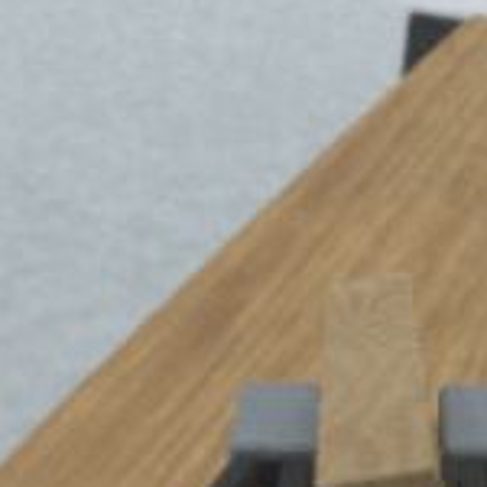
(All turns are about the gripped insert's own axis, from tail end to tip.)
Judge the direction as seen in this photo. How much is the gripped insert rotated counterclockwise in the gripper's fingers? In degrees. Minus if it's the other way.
11
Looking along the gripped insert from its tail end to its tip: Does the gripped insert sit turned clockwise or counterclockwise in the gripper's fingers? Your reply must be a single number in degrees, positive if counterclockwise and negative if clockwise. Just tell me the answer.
11
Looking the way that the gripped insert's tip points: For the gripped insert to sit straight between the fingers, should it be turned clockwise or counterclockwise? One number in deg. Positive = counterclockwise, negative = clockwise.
-11
